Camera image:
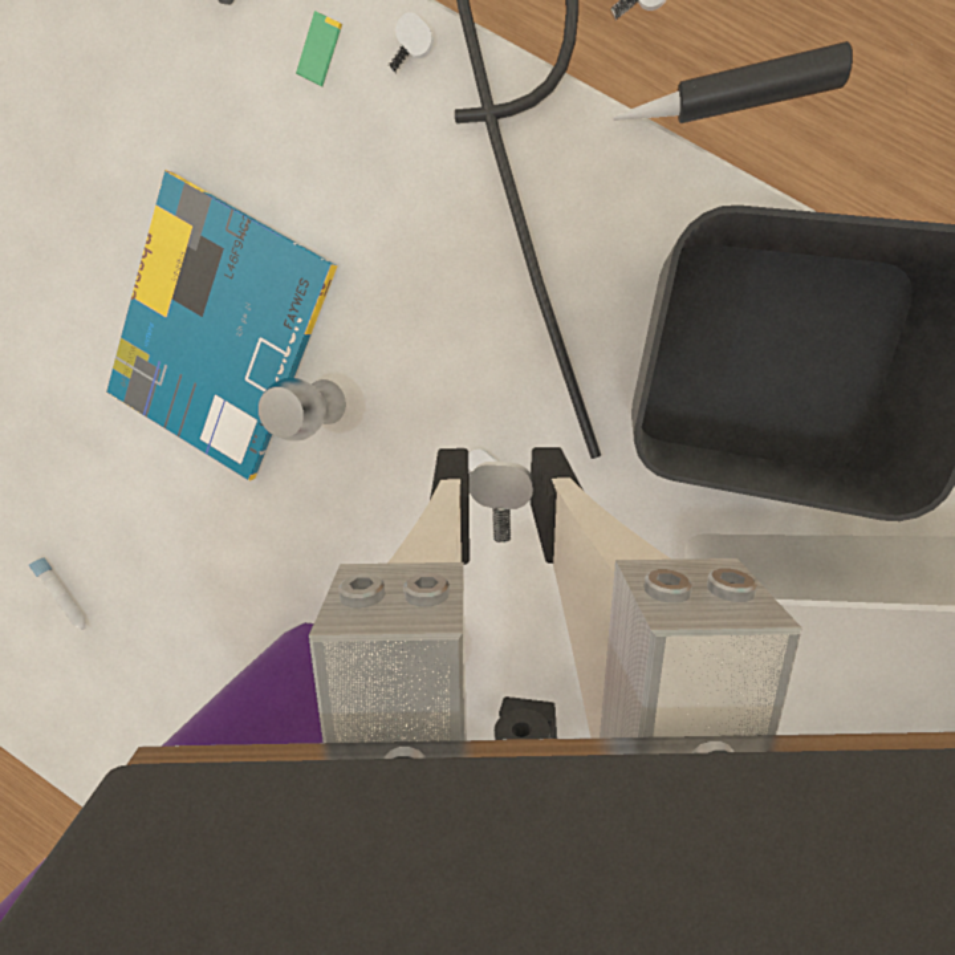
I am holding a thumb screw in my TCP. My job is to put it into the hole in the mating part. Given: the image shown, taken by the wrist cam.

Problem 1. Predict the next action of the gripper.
Swing the thumb screw's tail end 4° to the left, pivoting on its tip. Shift the thumb screw 10 mm toward the viewer. Then push it straight in.

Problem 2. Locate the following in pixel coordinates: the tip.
[502, 539]

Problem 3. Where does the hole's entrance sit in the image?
[521, 729]

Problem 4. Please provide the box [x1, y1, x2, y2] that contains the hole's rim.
[511, 722, 531, 737]

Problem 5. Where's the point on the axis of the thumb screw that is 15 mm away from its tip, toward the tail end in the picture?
[501, 496]

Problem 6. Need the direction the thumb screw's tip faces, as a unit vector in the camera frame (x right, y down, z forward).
[0.03, 0.93, 0.35]

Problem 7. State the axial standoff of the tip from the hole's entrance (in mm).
69

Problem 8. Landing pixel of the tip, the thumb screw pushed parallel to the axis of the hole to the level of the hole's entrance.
[518, 709]

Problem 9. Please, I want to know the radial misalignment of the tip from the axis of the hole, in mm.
10
